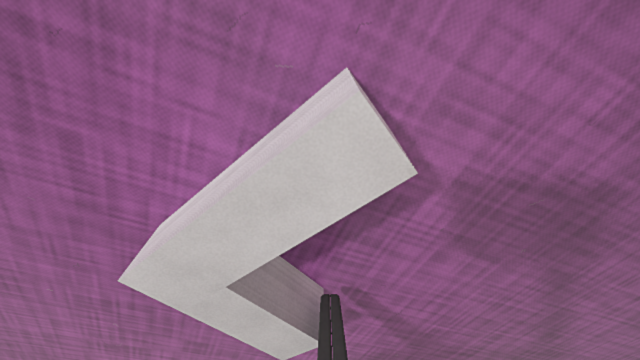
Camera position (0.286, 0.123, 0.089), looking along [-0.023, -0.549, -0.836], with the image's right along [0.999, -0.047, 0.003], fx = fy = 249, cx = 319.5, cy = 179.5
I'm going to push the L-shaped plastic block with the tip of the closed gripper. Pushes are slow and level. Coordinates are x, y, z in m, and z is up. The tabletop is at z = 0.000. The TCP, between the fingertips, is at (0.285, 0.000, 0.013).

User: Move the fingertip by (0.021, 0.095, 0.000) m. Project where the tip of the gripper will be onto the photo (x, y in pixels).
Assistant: (389, 119)

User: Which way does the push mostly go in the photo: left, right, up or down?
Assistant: up

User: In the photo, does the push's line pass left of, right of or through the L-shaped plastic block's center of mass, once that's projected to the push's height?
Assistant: Right of it

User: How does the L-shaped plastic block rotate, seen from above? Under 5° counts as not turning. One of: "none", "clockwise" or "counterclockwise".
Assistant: counterclockwise

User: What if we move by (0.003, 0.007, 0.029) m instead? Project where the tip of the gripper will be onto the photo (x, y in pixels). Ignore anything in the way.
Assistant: (339, 351)

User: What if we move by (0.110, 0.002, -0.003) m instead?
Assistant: (541, 281)

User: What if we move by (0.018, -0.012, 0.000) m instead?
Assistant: (362, 307)

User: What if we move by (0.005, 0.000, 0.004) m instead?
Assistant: (340, 303)
